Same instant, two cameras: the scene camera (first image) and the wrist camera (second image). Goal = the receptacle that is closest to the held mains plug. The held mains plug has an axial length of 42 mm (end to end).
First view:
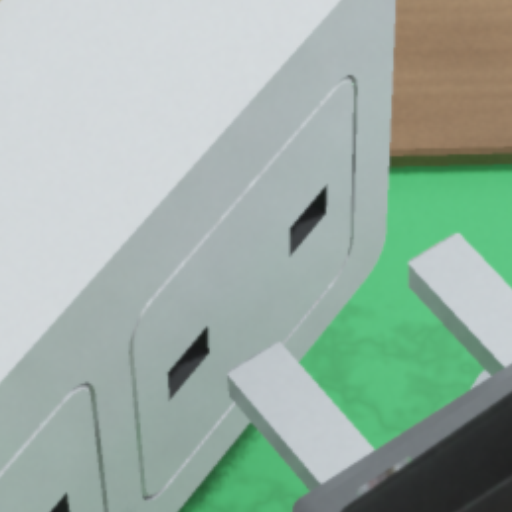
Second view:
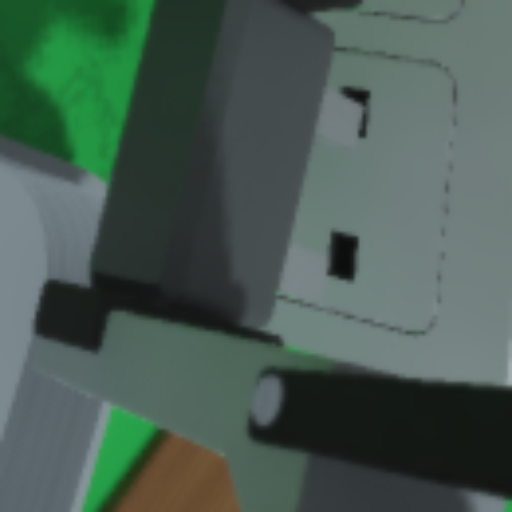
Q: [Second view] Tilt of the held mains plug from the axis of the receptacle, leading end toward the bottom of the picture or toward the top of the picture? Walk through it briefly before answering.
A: Leading end at (331, 202)
30 mm back along its center line: (213, 152)
If it were straight, that would be at (202, 238)
The difference has a component of 79.9 px toward the top of the picture
At about 7.85 px/mm, that's 79.9 / 7.85 = 10.2 mm
Its tail end leans asin(10.2 / 30) = 20° that way, so its leading end points toward the bottom of the picture
Answer: Down

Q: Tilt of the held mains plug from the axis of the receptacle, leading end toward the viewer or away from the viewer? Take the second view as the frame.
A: Away

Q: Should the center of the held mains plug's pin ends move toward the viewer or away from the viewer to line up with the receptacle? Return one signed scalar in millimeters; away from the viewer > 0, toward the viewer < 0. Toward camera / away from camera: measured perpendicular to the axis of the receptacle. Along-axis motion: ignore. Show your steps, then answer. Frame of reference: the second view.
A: The second view: leading end at (331, 202), receptacle at (348, 184)
The first view: leading end at (342, 310), receptacle at (249, 290)
Let g be the gap along the axis, d the offset away from the second view's camera, and s the offset downward in the second view
s ≈ 1.9 mm
In the second view it looks 2.9 mm out along the axis: 0.55 g + 0.83 d - 0.01 s = 2.9
In the first view it looks 9.1 mm out along the axis: 0.94 g + 0.35 d + 0.05 s = 9.1
Solving: g = 11.0 mm, d = -3.8 mm
Answer: 3.8

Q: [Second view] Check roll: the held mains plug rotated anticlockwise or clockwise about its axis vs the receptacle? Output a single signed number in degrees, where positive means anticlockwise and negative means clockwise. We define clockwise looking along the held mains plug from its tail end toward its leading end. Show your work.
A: Across its leading end, its midline runs from (309, 300) to (353, 106)
Matched to the receptacle, that would run from (304, 299) to (358, 107)
So it's rolled about 3° anticlockwise
Answer: 3

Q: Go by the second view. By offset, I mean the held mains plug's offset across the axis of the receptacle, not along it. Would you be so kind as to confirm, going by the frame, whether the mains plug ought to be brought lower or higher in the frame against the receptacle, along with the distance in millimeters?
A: Higher, 1.9 mm
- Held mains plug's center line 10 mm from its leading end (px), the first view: (402, 377)
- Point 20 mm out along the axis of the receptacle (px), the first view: (416, 376)
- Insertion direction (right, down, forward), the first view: [-0.84, -0.44, 0.32]
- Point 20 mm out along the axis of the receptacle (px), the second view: (270, 205)
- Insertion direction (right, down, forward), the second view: [0.68, -0.11, 0.72]
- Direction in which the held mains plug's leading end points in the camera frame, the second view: [0.64, 0.25, 0.73]
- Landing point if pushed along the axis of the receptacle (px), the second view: (373, 191)
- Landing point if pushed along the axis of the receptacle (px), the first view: (249, 263)

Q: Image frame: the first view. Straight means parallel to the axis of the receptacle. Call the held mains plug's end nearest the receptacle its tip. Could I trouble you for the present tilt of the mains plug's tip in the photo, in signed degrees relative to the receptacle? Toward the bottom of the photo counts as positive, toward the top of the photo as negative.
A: -18°

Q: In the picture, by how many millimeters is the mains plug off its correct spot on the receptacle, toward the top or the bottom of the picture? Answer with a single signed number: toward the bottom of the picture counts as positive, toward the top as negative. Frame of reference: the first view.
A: -2.4 mm

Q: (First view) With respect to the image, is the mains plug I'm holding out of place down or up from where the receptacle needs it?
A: up
